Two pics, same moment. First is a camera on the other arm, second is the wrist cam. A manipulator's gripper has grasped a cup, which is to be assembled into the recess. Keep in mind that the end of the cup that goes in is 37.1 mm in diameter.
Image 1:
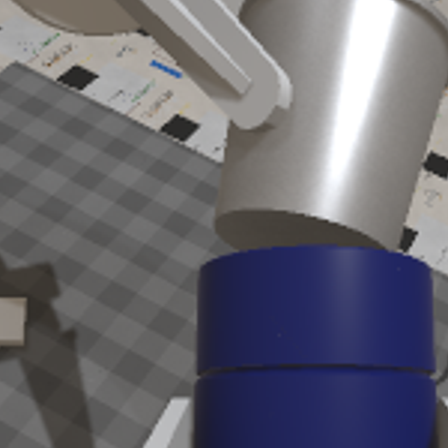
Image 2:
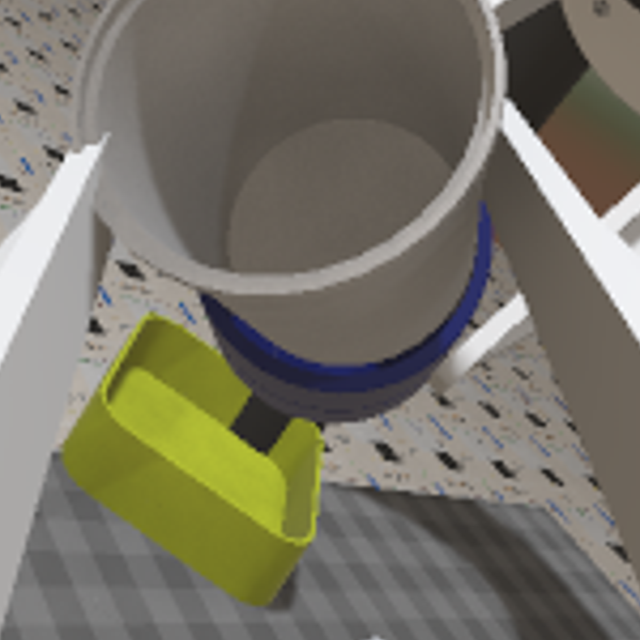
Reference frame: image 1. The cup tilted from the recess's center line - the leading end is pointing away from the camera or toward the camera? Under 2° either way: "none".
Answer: Toward

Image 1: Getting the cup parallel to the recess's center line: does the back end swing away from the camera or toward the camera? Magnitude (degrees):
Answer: 5° toward

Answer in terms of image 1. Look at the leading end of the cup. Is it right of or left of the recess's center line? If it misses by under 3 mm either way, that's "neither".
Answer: neither

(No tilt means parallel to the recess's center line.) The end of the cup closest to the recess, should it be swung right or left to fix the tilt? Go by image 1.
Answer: It should be swung right.

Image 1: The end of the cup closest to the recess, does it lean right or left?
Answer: It leans left.
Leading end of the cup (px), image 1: (302, 246)
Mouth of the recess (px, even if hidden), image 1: (314, 273)
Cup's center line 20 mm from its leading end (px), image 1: (322, 157)
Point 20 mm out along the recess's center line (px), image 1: (314, 177)
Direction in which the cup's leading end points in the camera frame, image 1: [-0.21, 0.94, -0.28]
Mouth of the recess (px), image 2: (339, 226)
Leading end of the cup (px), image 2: (347, 231)
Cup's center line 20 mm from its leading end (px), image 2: (323, 174)
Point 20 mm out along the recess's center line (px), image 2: (343, 186)
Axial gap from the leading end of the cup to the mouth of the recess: 5.5 mm
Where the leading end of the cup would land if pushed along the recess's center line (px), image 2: (346, 241)
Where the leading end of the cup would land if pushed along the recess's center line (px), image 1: (302, 273)

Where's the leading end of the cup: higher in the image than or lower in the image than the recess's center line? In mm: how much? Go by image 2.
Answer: 2.2 mm lower

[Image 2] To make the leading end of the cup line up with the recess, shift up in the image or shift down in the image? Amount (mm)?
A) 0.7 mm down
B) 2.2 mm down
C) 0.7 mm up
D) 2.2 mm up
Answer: D
